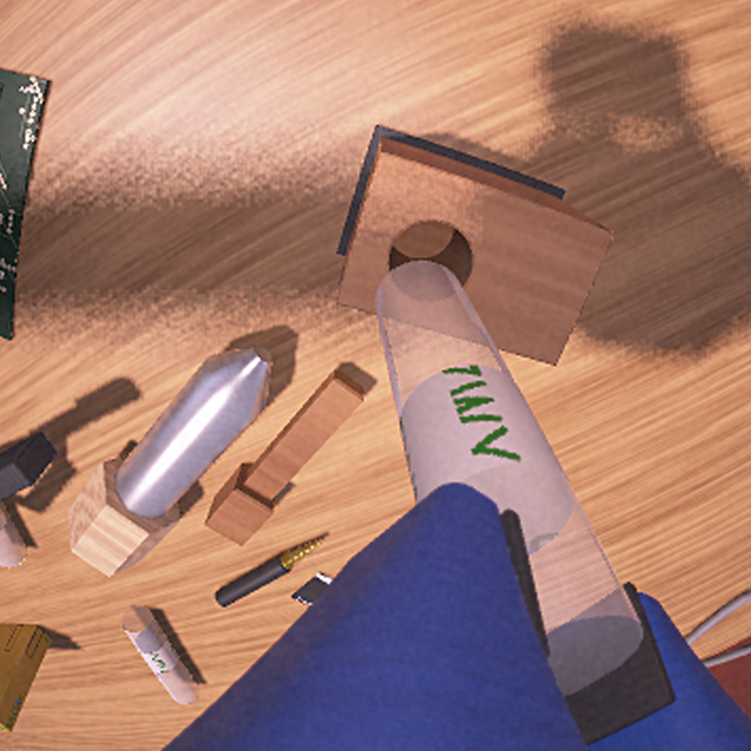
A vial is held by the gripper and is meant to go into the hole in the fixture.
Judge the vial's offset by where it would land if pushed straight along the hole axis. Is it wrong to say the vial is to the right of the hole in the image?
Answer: Yes
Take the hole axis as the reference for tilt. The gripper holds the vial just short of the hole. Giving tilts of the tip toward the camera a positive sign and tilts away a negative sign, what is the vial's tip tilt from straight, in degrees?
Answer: +6°
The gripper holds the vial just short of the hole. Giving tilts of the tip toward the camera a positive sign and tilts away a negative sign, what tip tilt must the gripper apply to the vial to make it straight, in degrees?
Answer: -6°
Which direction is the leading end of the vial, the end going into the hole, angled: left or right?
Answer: left
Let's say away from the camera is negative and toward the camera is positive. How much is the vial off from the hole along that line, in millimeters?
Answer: -4 mm
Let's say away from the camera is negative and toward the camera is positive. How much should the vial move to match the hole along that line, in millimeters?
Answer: +4 mm
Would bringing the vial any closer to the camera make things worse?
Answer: No
